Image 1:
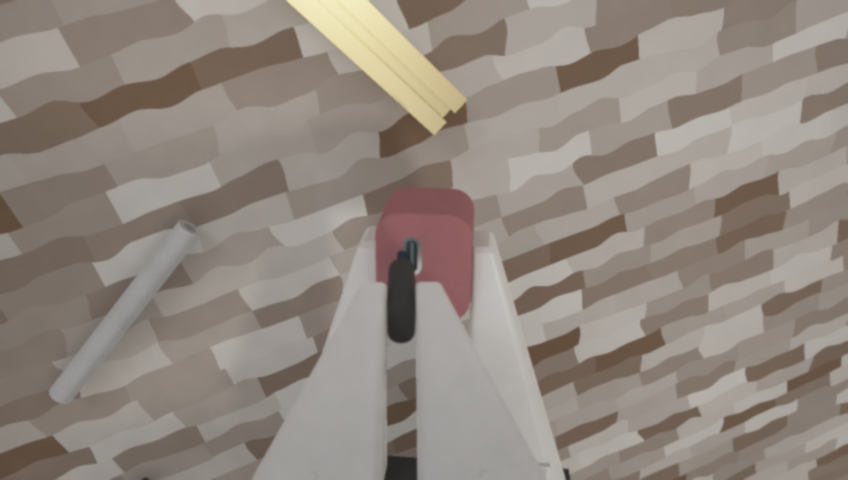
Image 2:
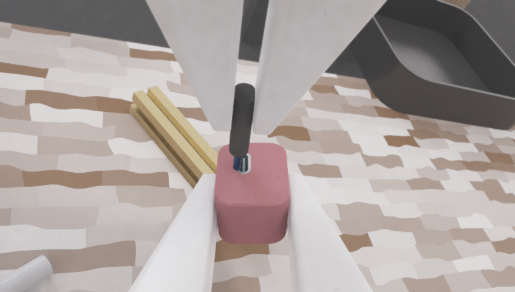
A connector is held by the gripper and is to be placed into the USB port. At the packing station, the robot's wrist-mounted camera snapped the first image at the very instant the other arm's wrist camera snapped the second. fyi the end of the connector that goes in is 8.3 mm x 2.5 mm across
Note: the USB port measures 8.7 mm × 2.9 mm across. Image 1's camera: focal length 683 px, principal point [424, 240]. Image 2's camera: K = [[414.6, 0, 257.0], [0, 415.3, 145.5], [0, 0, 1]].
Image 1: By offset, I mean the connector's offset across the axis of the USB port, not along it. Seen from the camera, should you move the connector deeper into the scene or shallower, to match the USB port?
Shallower

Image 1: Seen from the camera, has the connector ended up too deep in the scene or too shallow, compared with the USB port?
Too deep

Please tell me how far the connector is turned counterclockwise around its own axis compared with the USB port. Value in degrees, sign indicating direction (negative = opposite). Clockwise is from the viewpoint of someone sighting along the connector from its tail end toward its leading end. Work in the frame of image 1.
0.0
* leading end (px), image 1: [402, 265]
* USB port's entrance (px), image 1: [411, 256]
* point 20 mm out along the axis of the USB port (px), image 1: [402, 293]
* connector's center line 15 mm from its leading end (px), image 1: [401, 293]
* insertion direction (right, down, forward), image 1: [0.09, -0.39, 0.91]
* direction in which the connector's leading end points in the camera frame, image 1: [-0.02, -0.40, 0.92]
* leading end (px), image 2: [236, 162]
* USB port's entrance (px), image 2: [243, 163]
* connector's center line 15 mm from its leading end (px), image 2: [240, 127]
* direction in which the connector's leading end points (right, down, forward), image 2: [-0.11, 0.74, 0.66]
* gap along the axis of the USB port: 2 mm
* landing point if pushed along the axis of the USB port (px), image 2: [237, 166]
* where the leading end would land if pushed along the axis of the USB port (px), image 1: [403, 261]
